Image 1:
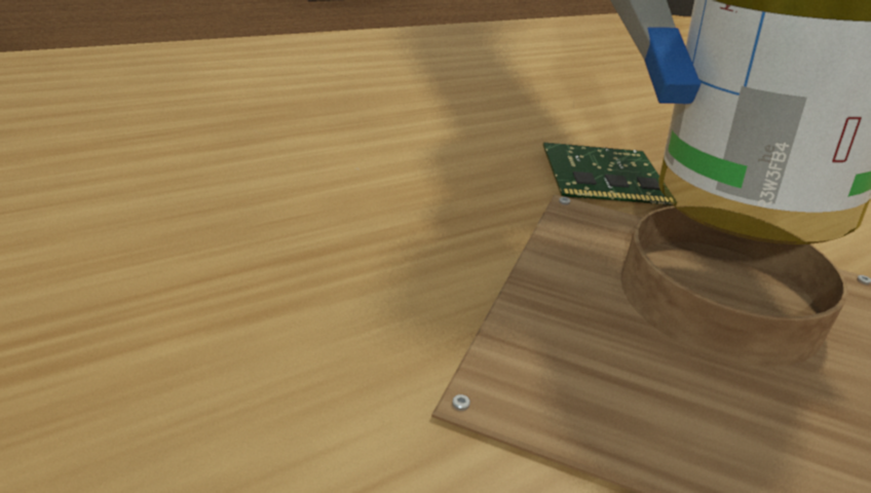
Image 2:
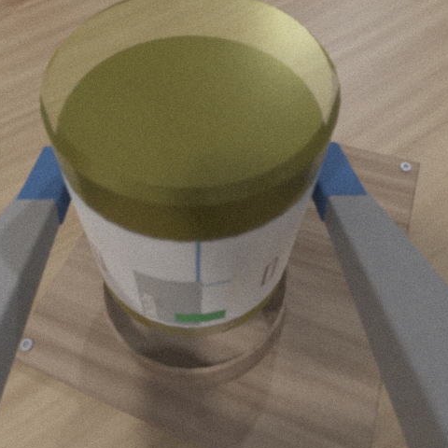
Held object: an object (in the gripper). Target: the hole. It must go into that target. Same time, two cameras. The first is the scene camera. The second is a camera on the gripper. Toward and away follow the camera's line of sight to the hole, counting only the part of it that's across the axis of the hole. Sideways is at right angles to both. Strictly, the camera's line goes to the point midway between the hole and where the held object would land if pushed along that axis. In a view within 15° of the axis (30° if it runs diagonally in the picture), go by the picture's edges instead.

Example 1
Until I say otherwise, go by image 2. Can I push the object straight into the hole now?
No. Swing the object's upper end 4 degrees to the left and 3 degrees further from the camera, pivoting on its bottom. Then guide it straight in.
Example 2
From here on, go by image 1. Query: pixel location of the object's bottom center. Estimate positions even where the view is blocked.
(754, 201)
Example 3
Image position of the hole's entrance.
(737, 254)
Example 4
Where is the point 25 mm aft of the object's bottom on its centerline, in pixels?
(777, 119)
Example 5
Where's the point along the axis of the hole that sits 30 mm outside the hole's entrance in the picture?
(772, 167)
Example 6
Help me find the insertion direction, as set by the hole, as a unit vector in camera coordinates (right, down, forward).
[-0.10, 0.84, 0.53]
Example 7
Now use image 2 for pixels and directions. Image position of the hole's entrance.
(193, 273)
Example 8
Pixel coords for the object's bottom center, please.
(192, 246)
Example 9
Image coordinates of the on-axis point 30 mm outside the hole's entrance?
(184, 226)
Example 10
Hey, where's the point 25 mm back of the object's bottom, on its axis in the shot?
(191, 202)
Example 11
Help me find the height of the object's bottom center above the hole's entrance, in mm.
18.7
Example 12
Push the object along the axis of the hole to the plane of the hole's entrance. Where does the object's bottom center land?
(196, 273)
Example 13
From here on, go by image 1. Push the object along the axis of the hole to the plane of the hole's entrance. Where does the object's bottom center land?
(733, 254)
